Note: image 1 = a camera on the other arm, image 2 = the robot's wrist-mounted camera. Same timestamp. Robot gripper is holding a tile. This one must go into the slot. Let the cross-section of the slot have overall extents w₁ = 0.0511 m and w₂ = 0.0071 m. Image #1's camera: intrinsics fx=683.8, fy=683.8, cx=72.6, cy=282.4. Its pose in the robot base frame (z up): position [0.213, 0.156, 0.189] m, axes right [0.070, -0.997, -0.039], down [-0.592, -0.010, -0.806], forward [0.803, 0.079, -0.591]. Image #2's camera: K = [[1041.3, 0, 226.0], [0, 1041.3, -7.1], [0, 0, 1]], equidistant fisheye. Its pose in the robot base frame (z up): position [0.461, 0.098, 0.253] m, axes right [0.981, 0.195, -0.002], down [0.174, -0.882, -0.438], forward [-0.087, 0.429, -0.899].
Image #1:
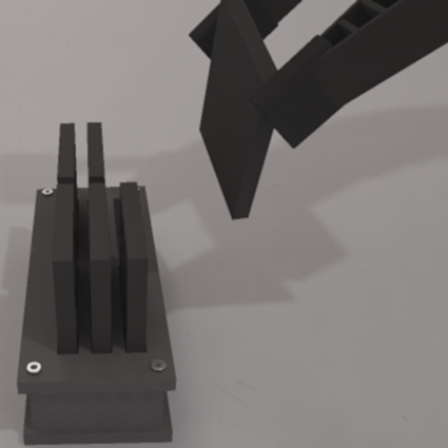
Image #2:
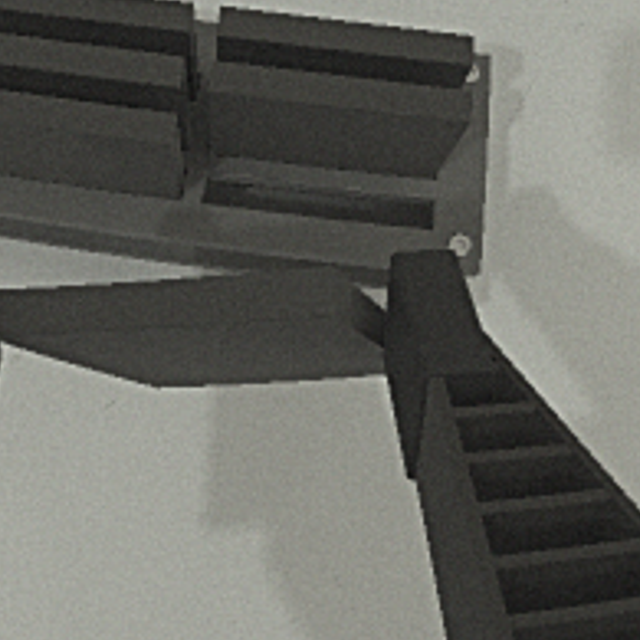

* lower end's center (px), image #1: (222, 171)
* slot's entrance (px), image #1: (123, 227)
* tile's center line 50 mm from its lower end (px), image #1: (244, 71)
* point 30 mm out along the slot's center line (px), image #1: (123, 164)
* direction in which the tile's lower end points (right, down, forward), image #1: [0.03, 0.56, 0.83]
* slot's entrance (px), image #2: (319, 201)
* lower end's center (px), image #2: (283, 365)
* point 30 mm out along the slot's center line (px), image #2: (332, 162)
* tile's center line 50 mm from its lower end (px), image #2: (181, 322)
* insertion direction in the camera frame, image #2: [0.00, 0.44, 0.90]
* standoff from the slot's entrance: 27.7 mm
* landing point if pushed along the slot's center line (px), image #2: (276, 378)
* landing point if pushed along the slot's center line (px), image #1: (216, 230)
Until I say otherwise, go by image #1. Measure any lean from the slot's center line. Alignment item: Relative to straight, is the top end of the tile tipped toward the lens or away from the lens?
The top end is tipped 19° toward the lens.
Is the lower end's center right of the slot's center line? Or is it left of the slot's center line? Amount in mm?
right, 39.9 mm
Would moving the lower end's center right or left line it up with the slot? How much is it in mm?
left, 39.9 mm
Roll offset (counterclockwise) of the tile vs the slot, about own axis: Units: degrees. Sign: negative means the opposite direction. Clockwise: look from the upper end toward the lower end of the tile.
8
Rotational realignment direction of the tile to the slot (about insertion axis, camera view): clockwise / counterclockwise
clockwise
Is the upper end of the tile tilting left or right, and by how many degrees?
Right, 3 degrees
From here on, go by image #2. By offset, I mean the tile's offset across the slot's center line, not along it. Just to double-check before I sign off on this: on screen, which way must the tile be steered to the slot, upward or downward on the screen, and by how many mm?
Upward, 38.7 mm
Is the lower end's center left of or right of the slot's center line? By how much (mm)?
left, 9.8 mm
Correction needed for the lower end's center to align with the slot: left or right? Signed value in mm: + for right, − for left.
9.8
